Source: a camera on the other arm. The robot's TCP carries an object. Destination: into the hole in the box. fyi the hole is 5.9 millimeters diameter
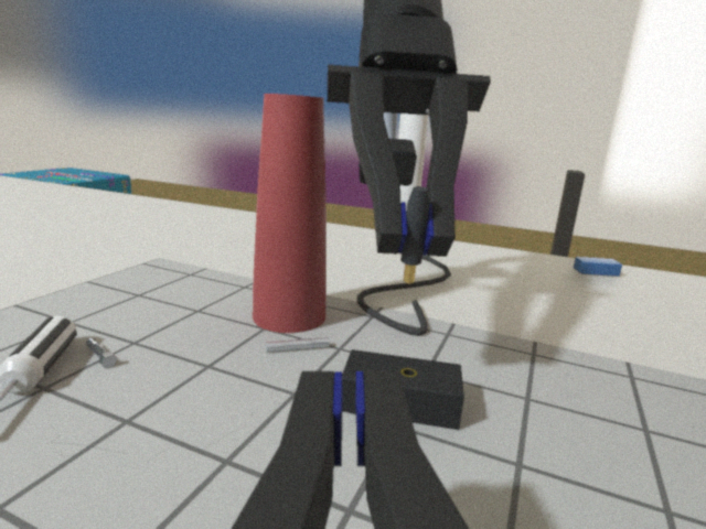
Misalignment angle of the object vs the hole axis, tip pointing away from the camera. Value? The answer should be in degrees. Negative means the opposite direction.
8
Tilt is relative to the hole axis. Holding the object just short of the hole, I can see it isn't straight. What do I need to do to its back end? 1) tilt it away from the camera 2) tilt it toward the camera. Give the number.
1
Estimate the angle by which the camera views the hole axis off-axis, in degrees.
60
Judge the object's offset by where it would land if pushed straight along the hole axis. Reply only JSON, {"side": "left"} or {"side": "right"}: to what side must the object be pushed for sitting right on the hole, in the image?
{"side": "right"}
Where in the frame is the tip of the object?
(408, 281)
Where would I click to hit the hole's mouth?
(408, 372)
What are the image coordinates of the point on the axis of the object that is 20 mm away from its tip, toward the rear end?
(413, 243)
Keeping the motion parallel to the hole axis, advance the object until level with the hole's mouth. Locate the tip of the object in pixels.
(400, 363)
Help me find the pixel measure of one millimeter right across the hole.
2.1
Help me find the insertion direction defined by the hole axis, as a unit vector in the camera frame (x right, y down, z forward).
[-0.06, 0.95, 0.31]
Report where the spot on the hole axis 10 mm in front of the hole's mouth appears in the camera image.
(410, 354)
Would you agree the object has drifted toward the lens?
No
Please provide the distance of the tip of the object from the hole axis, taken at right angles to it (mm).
9.3
